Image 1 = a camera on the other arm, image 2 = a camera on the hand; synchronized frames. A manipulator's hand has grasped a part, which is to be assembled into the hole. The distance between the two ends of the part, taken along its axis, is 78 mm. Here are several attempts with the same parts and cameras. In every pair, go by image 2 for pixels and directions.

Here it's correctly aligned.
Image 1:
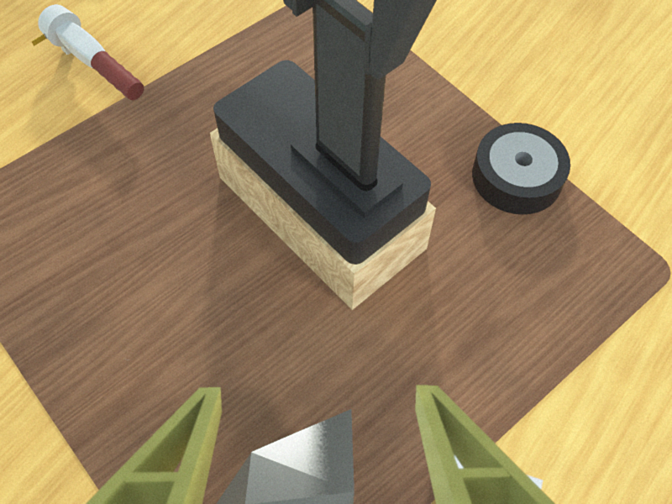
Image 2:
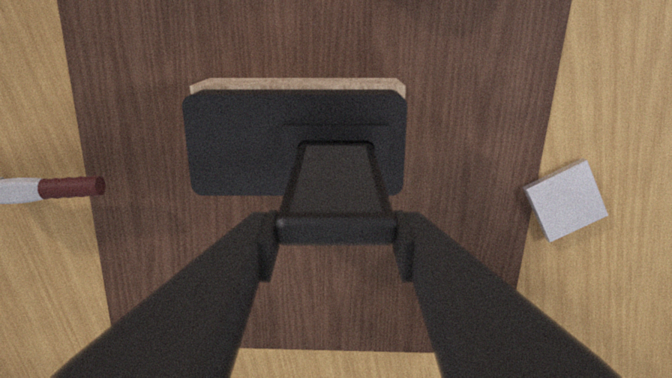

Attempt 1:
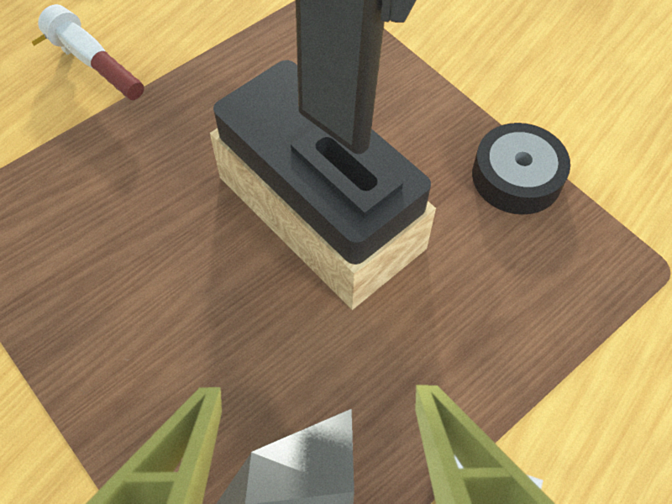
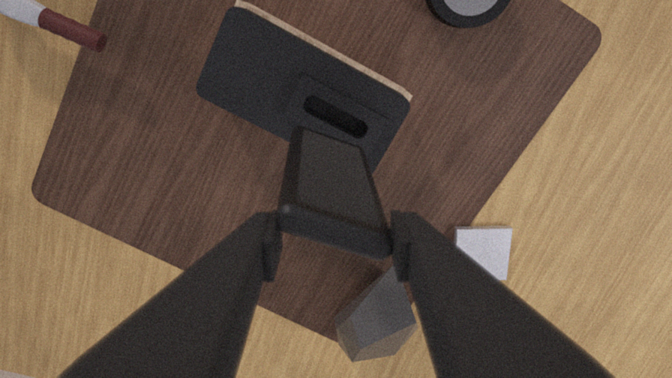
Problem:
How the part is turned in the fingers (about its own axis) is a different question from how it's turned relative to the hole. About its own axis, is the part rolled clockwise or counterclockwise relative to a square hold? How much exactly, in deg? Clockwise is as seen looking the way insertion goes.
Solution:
clockwise, 20°
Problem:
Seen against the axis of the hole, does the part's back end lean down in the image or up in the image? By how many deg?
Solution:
down, 3°
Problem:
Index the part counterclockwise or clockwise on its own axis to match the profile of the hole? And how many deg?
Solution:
clockwise, 7°
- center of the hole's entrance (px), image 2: (335, 117)
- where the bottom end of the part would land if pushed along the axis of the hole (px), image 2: (328, 130)
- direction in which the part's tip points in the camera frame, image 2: [-0.04, -0.38, 0.92]

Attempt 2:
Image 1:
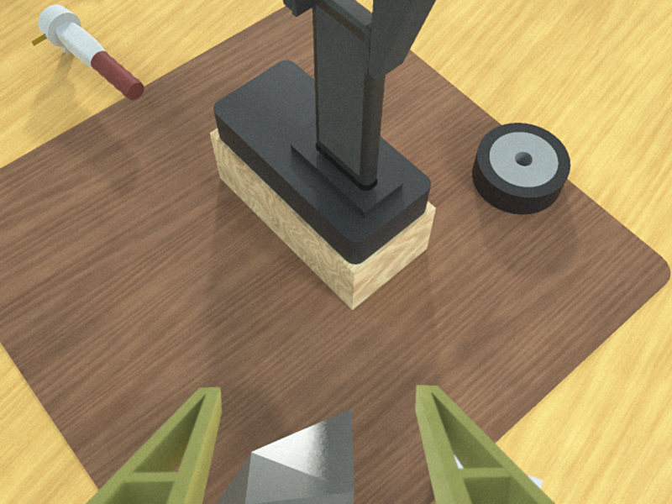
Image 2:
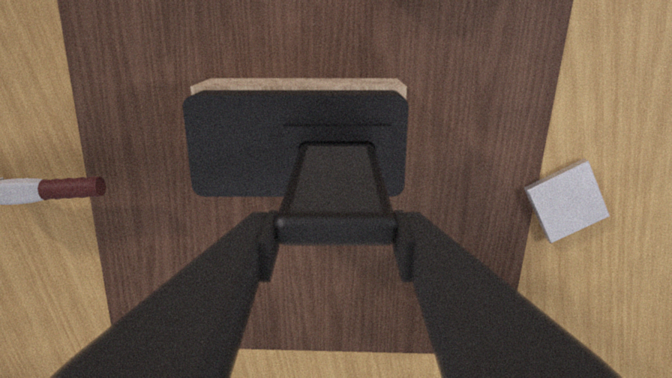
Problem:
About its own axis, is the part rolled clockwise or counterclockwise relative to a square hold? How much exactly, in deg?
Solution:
0°
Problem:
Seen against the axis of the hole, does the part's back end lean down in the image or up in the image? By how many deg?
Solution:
0°
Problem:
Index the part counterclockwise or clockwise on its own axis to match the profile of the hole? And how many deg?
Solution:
0°
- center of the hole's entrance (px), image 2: (337, 151)
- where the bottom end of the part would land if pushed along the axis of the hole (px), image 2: (337, 151)
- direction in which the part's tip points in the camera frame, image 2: [0.01, -0.33, 0.94]

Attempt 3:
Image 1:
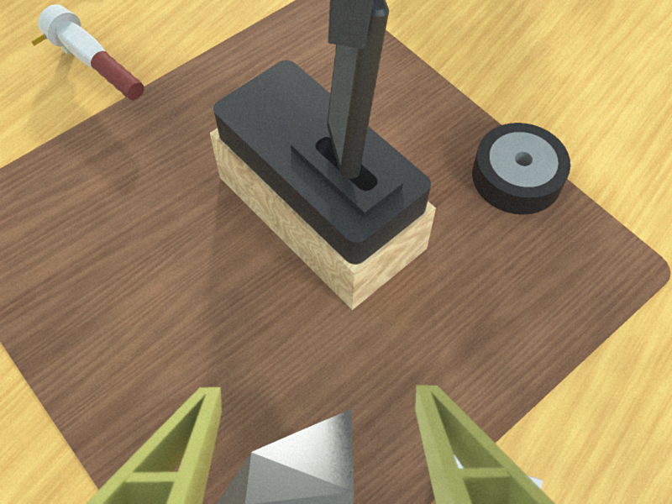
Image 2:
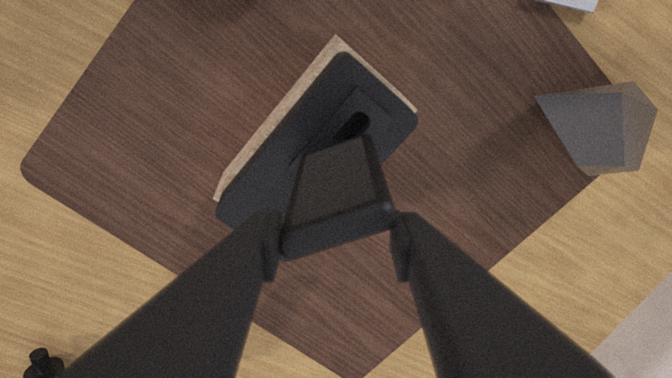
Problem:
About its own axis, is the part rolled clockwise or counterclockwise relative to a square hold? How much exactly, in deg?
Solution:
counterclockwise, 20°
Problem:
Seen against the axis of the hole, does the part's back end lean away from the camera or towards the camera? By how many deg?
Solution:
towards, 5°
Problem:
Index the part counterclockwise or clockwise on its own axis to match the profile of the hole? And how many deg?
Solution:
counterclockwise, 30°
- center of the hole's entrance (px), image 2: (340, 143)
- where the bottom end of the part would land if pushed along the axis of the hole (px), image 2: (335, 147)
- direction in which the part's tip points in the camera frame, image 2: [0.00, -0.34, 0.94]
